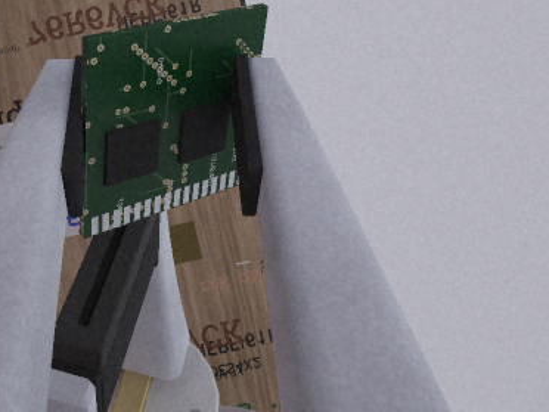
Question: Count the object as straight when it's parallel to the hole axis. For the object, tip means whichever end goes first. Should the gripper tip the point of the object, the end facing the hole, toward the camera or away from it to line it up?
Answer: Away from it

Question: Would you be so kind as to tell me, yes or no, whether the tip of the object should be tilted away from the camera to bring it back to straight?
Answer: Yes

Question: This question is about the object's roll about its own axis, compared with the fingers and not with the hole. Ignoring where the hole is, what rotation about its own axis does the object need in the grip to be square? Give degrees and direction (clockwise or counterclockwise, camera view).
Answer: 32° clockwise

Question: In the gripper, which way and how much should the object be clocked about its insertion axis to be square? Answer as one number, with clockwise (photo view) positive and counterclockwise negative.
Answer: 32°

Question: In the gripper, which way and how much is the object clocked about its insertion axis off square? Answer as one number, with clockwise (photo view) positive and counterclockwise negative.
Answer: -32°

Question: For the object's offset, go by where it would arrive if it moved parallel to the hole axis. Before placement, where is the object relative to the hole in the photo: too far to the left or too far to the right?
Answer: It's too far to the right.

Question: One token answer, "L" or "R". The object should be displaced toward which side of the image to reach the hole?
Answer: L

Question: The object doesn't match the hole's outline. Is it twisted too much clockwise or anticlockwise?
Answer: clockwise

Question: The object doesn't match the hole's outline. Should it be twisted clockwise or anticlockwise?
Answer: anticlockwise

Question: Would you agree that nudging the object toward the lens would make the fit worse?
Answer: Yes

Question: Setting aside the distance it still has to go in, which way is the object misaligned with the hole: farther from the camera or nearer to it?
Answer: Nearer

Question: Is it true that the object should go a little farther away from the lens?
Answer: Yes

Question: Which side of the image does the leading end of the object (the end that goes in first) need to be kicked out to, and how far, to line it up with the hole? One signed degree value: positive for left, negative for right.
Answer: -3°
